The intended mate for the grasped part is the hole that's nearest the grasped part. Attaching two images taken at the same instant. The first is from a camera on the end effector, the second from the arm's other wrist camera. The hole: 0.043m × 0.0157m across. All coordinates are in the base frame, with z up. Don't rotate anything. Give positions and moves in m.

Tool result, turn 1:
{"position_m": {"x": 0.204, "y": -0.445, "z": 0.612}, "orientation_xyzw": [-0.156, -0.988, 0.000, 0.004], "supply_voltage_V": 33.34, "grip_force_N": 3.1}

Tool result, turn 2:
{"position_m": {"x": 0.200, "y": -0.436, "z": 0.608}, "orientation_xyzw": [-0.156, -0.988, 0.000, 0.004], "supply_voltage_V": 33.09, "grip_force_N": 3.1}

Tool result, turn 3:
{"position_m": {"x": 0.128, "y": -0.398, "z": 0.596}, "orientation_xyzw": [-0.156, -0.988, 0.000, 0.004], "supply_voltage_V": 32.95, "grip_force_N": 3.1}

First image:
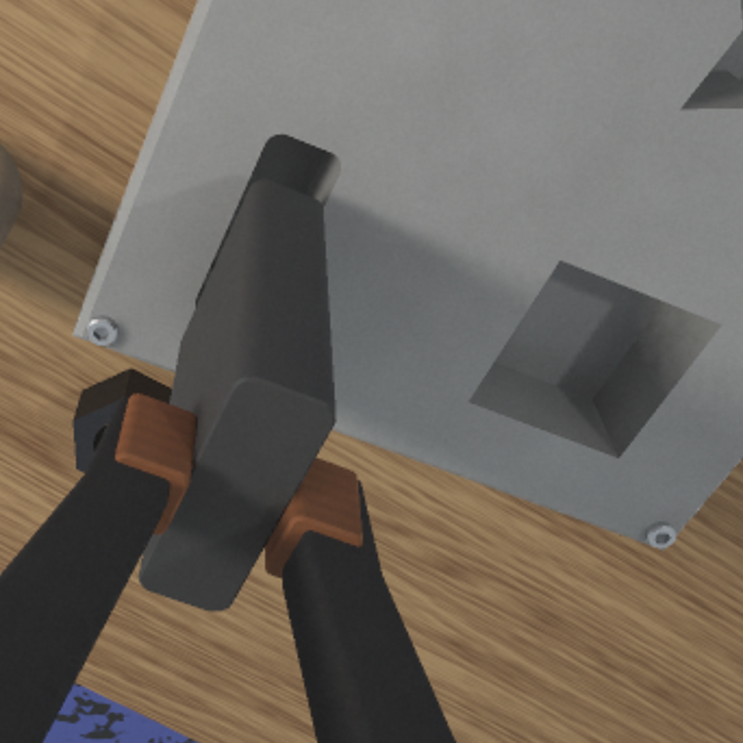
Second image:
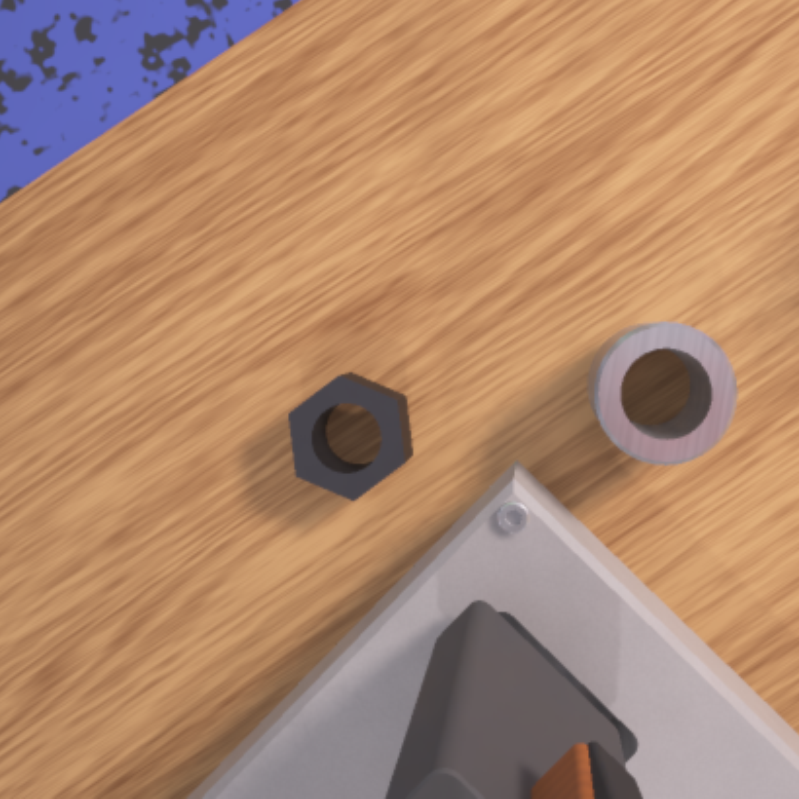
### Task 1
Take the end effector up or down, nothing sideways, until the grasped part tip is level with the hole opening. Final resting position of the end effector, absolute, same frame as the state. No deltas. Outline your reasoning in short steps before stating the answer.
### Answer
Now at {"x": 0.128, "y": -0.398, "z": 0.596}
Move by {"x": 0.000, "y": 0.000, "z": -0.007}
x: 0.128 + 0.000 = 0.128
y: -0.398 + 0.000 = -0.398
z: 0.596 - 0.007 = 0.589
Answer: {"x": 0.128, "y": -0.398, "z": 0.589}
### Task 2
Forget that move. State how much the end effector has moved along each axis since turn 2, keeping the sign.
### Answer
{"x": -0.072, "y": 0.038, "z": -0.012}
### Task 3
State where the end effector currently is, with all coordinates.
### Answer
{"x": 0.128, "y": -0.398, "z": 0.596}
